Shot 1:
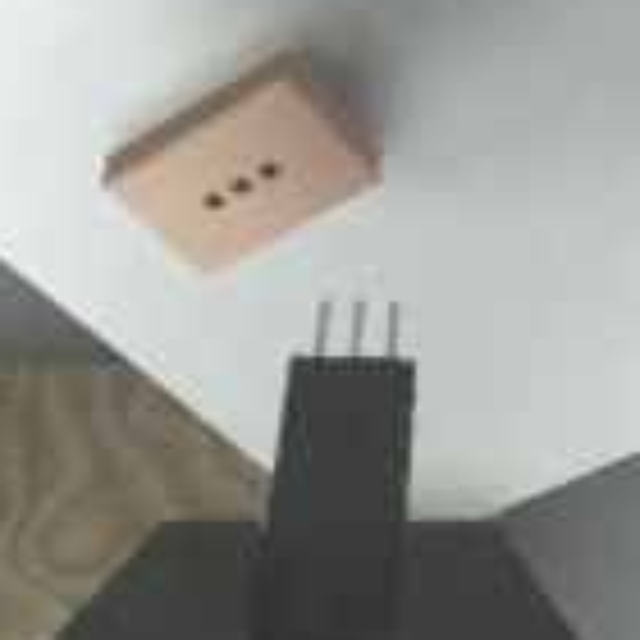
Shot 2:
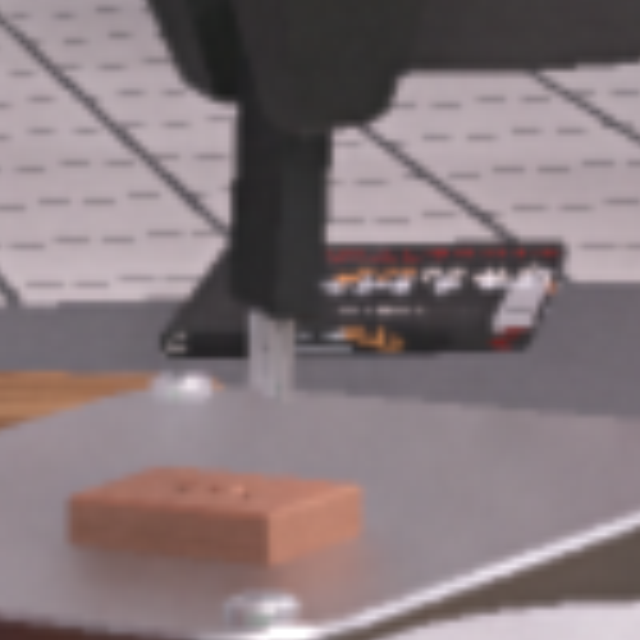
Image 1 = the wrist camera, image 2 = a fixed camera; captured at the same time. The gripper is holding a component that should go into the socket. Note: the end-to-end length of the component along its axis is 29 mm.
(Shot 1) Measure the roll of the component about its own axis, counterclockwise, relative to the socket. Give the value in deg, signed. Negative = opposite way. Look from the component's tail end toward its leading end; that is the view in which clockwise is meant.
-33
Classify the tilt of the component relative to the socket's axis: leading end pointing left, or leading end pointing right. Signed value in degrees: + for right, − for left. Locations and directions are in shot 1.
4
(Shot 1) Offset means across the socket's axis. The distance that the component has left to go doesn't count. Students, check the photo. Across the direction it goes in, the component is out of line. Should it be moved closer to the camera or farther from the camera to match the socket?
Closer
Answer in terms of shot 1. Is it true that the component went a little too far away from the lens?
Yes
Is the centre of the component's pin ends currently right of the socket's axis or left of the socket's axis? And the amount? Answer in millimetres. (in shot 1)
Right, 9.0 mm
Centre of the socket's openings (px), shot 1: [241, 187]
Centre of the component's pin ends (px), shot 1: [360, 303]
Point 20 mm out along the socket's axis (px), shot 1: [220, 402]
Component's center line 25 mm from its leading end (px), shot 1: [328, 611]
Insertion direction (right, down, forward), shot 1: [-0.05, -0.68, 0.73]
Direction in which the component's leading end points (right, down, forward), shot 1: [0.03, -0.71, 0.70]
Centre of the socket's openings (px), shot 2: [213, 488]
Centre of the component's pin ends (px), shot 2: [268, 394]
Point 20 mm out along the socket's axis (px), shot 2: [208, 202]
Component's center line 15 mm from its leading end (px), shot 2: [280, 185]
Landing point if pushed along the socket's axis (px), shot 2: [269, 456]
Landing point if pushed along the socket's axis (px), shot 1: [361, 260]
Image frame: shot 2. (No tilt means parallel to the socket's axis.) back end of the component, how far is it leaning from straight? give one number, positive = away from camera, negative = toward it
-3°
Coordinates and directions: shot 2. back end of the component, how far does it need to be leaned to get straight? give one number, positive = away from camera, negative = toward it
+3°
